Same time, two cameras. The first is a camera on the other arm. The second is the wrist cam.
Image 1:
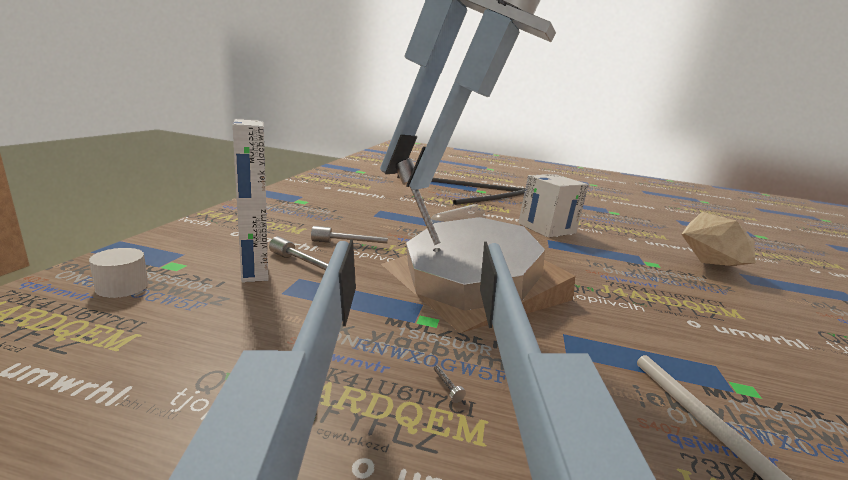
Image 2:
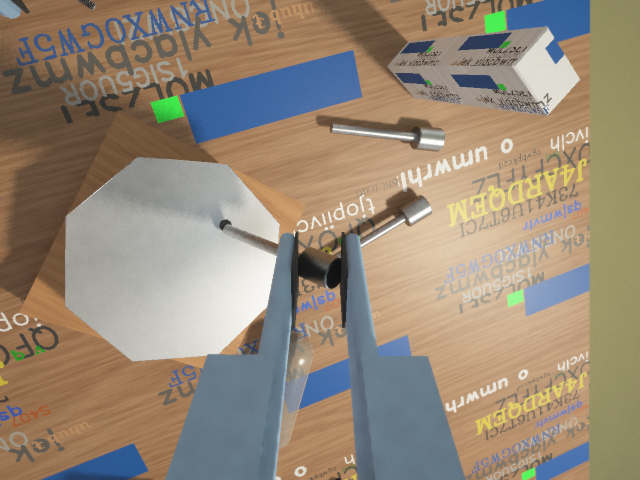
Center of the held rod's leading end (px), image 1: (437, 244)
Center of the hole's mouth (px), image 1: (436, 249)
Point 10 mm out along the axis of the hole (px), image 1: (436, 236)
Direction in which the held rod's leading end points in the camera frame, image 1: [0.39, 0.92, 0.03]
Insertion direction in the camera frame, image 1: [0.06, 0.88, 0.47]
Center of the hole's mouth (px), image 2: (225, 225)
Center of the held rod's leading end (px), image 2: (227, 229)
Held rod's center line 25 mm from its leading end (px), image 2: (268, 246)
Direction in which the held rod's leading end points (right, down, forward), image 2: [-0.78, -0.28, 0.55]
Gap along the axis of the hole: 4 mm
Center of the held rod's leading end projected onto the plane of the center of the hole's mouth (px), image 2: (225, 228)
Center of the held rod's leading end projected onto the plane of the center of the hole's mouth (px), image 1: (437, 249)
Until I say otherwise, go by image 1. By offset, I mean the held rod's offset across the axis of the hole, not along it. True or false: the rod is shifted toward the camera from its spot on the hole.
False
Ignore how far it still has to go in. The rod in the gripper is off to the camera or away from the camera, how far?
Away from the camera, 1 mm.
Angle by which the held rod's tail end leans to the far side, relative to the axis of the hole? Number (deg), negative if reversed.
25.7
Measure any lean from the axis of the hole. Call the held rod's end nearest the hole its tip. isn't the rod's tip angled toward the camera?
yes
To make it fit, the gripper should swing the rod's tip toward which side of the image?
Left
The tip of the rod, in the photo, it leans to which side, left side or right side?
right
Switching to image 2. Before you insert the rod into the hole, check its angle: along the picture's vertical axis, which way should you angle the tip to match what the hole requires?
Down
